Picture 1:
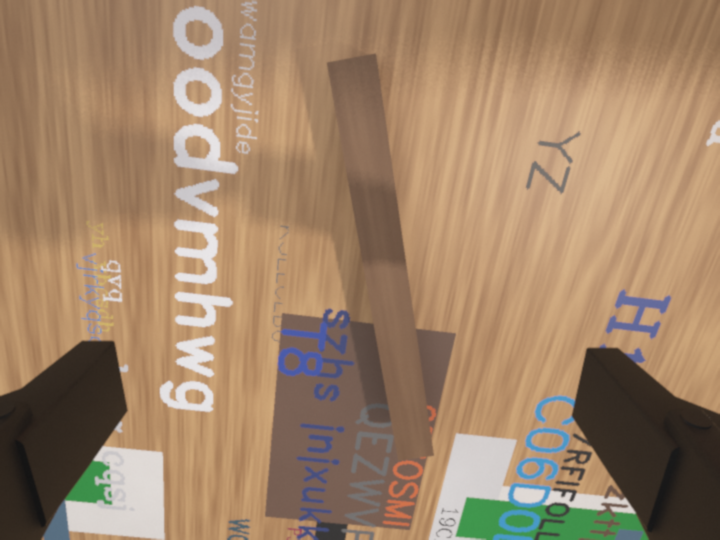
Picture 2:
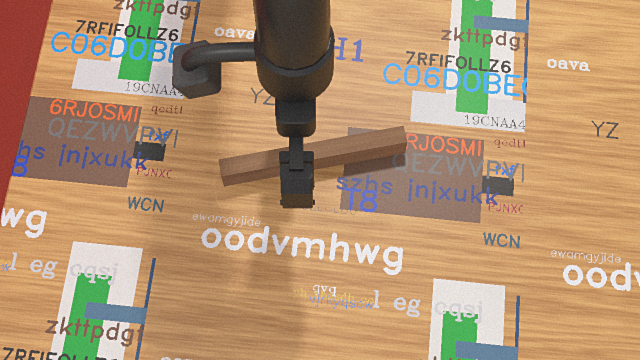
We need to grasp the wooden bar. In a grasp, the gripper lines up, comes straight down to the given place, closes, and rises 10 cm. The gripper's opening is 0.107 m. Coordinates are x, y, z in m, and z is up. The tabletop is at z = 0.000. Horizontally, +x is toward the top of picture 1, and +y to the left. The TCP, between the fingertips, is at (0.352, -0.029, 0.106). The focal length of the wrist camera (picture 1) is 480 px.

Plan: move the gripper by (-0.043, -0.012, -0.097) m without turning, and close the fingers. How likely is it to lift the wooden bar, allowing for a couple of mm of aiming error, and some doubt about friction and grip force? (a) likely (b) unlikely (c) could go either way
a
